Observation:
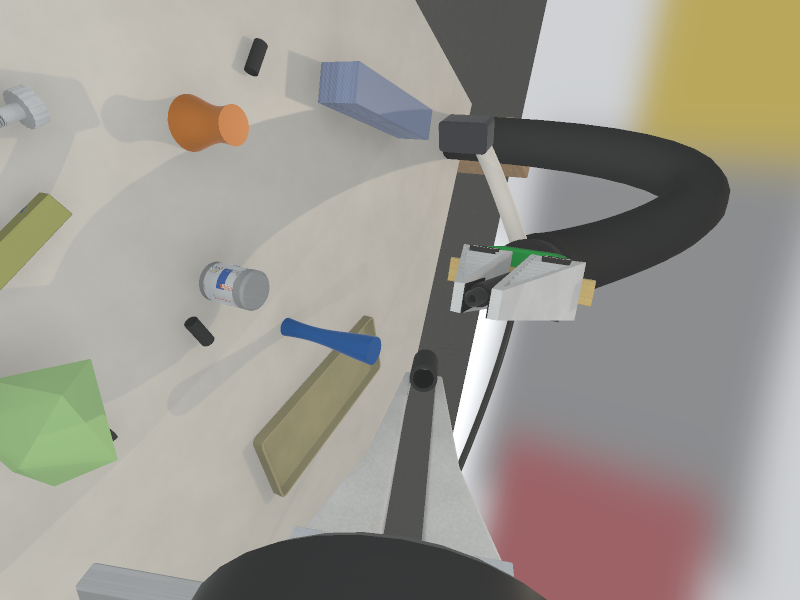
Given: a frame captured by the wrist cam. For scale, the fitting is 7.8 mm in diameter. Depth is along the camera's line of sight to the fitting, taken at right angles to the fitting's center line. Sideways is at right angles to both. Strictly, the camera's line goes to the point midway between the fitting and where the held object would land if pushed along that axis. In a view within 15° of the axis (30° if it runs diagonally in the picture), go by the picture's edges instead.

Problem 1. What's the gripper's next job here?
Tilt the held tube's back end 11° toward the top of the picture and 15° to the far side, pivoting on its leading end. Move the held tube 13 mm toward the top of the picture and 32 mm to the near side. Then push it straight on.

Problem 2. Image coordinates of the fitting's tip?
[471, 299]

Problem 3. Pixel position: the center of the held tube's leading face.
[425, 361]

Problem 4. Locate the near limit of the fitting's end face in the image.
[477, 295]

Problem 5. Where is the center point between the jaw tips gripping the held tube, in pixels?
[423, 377]

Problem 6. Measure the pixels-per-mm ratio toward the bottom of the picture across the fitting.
2.3

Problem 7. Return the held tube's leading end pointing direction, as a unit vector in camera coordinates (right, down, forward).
[0.09, -0.14, 0.99]

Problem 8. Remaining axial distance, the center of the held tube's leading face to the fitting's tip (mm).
3 mm

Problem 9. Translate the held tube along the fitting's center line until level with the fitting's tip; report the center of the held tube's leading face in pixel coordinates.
[428, 359]

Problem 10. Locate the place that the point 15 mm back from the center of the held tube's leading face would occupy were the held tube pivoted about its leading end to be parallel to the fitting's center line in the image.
[413, 369]

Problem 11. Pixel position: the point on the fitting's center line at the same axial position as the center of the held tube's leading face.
[469, 300]
